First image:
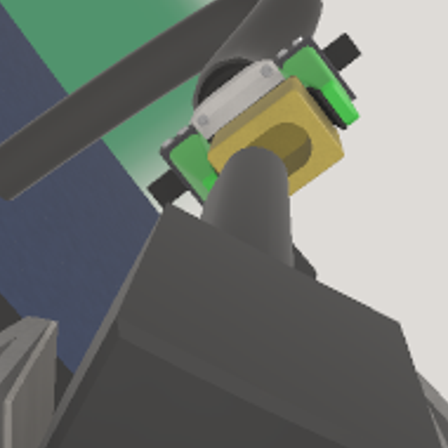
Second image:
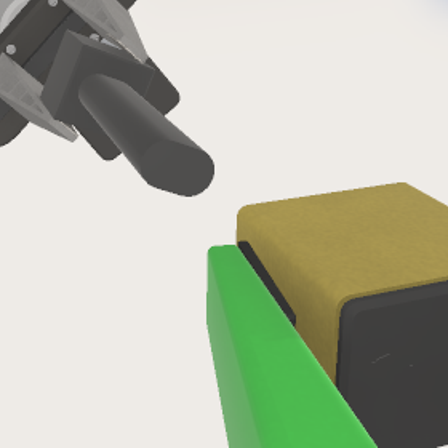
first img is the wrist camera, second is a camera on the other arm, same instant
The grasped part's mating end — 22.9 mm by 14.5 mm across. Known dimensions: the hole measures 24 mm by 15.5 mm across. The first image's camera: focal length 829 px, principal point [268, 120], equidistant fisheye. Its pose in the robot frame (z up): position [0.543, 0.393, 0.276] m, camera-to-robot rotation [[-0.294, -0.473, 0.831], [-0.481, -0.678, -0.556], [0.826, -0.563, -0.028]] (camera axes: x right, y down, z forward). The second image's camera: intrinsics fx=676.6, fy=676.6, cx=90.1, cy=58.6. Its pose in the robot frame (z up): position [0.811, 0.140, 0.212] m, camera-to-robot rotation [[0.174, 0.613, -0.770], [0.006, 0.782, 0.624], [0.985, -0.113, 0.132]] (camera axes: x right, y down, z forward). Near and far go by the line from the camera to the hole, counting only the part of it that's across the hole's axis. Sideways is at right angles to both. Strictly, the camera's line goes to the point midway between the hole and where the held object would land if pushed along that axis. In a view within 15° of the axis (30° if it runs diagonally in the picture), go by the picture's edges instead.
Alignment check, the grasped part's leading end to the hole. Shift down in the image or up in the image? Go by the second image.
up
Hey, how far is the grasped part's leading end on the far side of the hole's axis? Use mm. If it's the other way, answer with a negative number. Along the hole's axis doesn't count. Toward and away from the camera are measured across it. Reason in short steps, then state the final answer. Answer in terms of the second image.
The second image: leading end at [178, 168], hole at [321, 259]
The first image: leading end at [245, 195], hole at [275, 155]
Let g be the gap along the axis, d the offset away from the second image's camera, and s the offset downward in the second image
s ≈ 6.6 mm
In the second image it looks 43.2 mm out along the axis: 0.69 g - 0.72 d + 0.03 s = 43.2
In the first image it looks 9.0 mm out along the axis: 0.24 g - 0.97 d - 0.07 s = 9.0
Solving: g = 70.3 mm, d = 7.6 mm
So: 7.6
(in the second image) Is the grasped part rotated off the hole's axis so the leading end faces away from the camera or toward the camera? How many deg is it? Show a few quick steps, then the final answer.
Leading end at [178, 168]
50 mm back along its center line: [127, 117]
If it were straight, that would be at [124, 116]
The difference has a component of 3.2 px away from the camera
At about 2.58 px/mm, that's 3.2 / 2.58 = 1.2 mm
Its tail end leans asin(1.2 / 50) = 1° that way, so its leading end points toward the camera
So: toward, 1°
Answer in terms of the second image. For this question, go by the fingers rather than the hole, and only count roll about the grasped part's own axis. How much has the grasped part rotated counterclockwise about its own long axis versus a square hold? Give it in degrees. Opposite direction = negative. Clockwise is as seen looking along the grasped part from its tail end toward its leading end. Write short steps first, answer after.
Across its leading end, its midline runs from [168, 191] to [187, 145]
Square in the fingers, that would run from [161, 188] to [195, 149]
So it's rolled about 21° clockwise
So: -21
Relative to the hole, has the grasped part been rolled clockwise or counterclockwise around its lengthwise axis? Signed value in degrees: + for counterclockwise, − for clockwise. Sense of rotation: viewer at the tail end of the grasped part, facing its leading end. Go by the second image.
24
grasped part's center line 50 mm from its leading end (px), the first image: [234, 278]
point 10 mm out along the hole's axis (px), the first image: [274, 164]
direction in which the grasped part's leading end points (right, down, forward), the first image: [0.01, -0.18, 0.98]
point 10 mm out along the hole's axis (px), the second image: [291, 233]
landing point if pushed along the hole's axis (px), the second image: [322, 309]
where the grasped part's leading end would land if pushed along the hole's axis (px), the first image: [256, 127]
